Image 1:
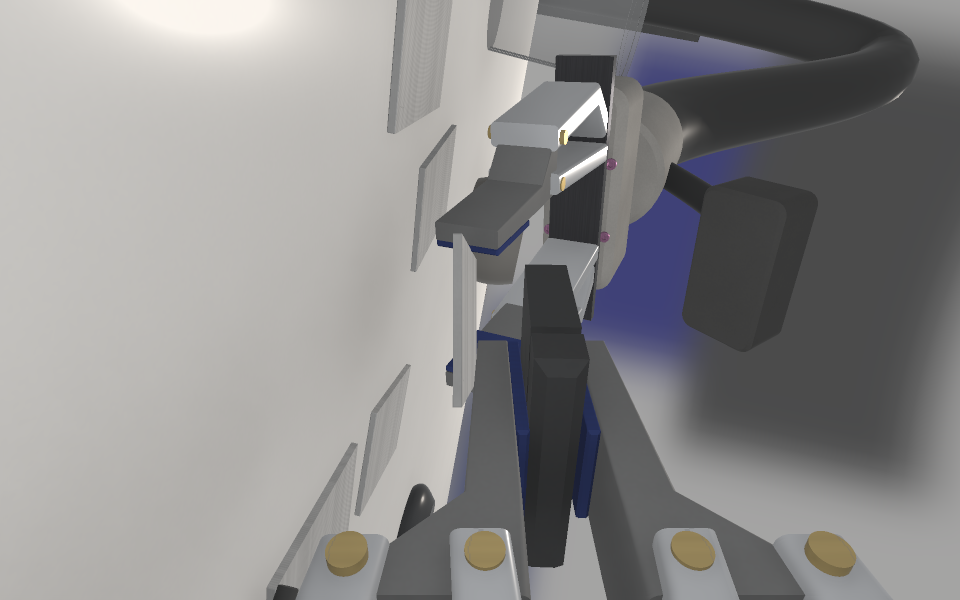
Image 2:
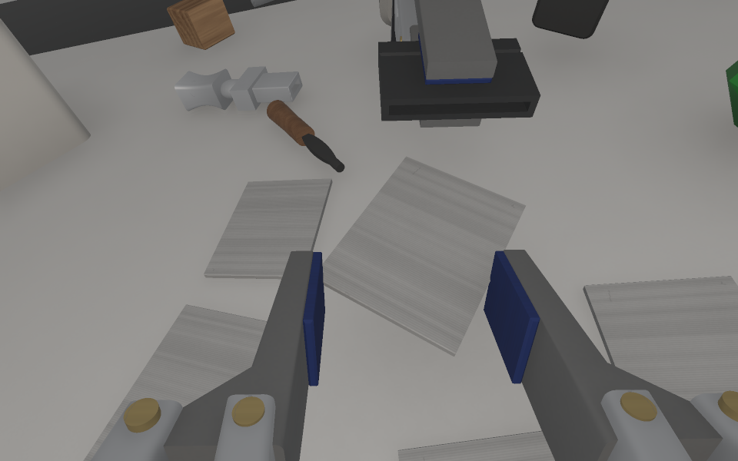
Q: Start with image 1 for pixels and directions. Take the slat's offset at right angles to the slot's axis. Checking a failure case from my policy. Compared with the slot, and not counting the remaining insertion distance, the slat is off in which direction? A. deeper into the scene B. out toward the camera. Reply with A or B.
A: B
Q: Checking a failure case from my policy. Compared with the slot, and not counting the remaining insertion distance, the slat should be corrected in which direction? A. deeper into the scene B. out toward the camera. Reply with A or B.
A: A
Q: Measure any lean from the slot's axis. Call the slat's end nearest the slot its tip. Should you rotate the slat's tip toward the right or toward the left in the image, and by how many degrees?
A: Toward the right, 1.5°
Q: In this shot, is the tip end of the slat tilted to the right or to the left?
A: It's tilted to the left.
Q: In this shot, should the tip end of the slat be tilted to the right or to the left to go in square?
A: It should be tilted to the right.
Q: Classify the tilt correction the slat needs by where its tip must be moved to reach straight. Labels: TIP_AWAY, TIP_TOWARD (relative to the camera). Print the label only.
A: TIP_AWAY
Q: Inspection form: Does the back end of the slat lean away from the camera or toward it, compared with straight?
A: The back end leans 31.6° away from the camera.
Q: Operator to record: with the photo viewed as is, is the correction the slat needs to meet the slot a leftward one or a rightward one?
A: Rightward
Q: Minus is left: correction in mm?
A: 17 mm
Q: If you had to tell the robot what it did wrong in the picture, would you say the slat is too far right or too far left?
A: I'd say it's too far left.
